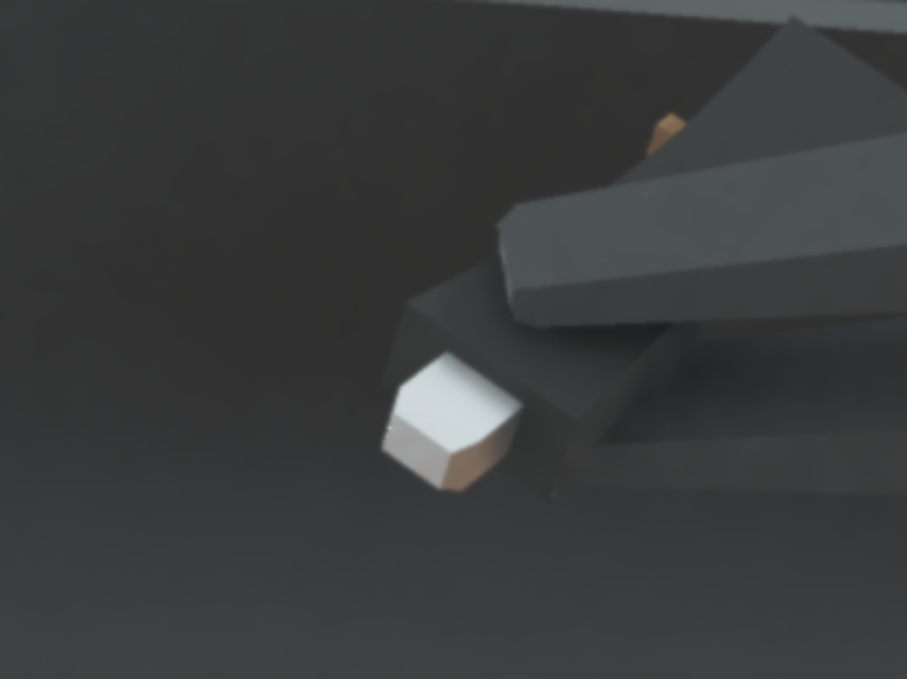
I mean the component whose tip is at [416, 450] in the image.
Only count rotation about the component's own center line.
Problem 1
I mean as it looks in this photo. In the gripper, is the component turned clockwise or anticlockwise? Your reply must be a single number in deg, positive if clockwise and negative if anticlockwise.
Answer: 20
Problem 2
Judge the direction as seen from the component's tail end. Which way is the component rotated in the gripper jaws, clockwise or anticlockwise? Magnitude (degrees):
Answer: Anticlockwise, 20°
